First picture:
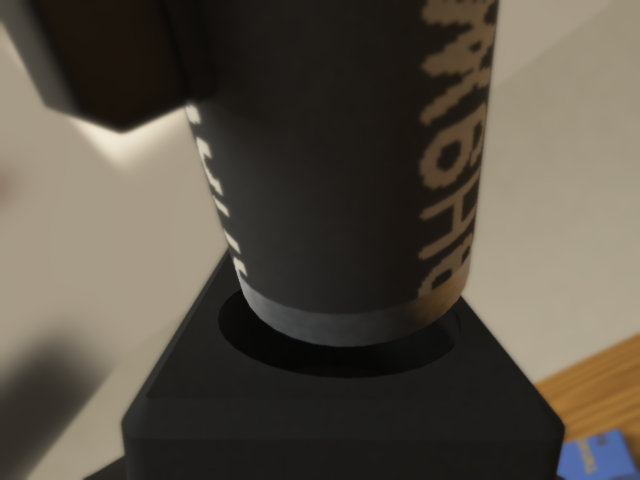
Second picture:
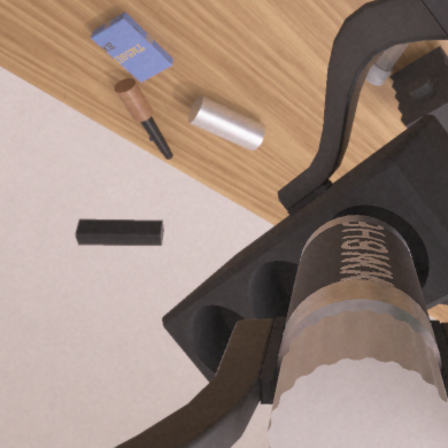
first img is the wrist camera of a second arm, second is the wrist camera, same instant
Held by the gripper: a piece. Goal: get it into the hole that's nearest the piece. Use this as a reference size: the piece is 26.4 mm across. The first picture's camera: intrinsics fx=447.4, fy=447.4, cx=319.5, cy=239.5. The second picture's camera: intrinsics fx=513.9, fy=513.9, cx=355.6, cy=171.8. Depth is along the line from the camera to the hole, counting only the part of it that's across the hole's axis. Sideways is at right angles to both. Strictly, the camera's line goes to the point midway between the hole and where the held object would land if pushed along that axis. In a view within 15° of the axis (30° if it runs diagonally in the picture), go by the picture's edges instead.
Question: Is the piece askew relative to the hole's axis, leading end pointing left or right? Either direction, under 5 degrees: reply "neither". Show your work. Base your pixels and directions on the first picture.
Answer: Leading end at (353, 268)
20 mm back along its center line: (336, 108)
If it were straight, that would be at (360, 93)
The difference has a component of 23.1 px left
At about 10.01 px/mm, that's 23.1 / 10.01 = 2.3 mm
Its rear end leans asin(2.3 / 20) = 7° that way, so its leading end points right
Answer: Right
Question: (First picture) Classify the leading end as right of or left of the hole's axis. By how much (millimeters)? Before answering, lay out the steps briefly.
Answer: Leading end at (353, 268), hole at (338, 310)
Gap along the axis ≈ 4.5 mm
Pushed straight in, it lands at (351, 303)
Its miss has a component of 13.0 px right
Scale that way ≈ 8.33 px/mm
Offset = 13.0 / 8.33 = 1.6 mm
Answer: Right, 1.6 mm
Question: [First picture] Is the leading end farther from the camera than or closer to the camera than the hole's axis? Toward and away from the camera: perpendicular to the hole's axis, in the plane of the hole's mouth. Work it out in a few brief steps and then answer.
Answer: The first picture: leading end at (353, 268), hole at (338, 310)
The second picture: leading end at (355, 264), hole at (373, 257)
Let g be the gap along the axis, d the offset away from the first picture's camera, and s the offset to the right in the first picture
s ≈ 1.6 mm
In the first picture it looks 5.0 mm out along the axis: 0.91 g + 0.42 d - 0.01 s = 5.0
In the second picture it looks 3.7 mm out along the axis: 0.59 g + 0.73 d - 0.35 s = 3.7
Solving: g = 4.5 mm, d = 2.2 mm
Answer: Farther
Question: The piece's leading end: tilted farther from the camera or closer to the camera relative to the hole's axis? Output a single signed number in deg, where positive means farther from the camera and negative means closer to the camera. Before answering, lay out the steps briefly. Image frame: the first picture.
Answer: If it were straight, the piece would be seen about 70° from end-on
It's seen about 48° from end-on
Its rear end leans 70 - 48 = 22° closer to the camera, so its leading end points farther from the camera
Answer: +22
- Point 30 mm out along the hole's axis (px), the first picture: (347, 33)
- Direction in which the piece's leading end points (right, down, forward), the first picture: [0.12, 0.79, 0.61]
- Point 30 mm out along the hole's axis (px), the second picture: (321, 333)
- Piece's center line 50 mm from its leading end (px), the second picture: (360, 412)
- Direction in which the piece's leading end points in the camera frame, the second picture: [-0.01, -0.25, 0.97]
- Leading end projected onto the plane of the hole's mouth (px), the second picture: (362, 255)
